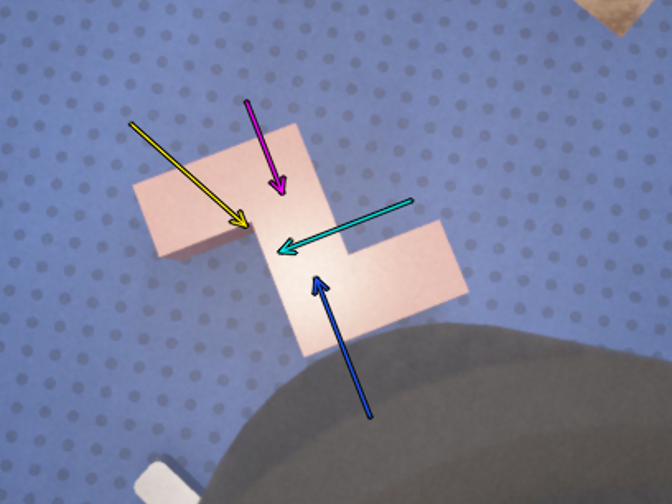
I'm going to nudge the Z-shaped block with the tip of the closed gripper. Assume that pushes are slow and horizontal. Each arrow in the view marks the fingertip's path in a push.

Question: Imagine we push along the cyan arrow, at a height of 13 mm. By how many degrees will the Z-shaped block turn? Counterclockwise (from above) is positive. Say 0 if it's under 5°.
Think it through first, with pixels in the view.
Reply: The push goes from (411, 200) to (280, 251).
In the view, it goes mostly left.
The center of mass is at (300, 242).
The push's line passes through the center of mass.
Pushing left, through the center of mass, slides it with almost no turn.
Answer: 0
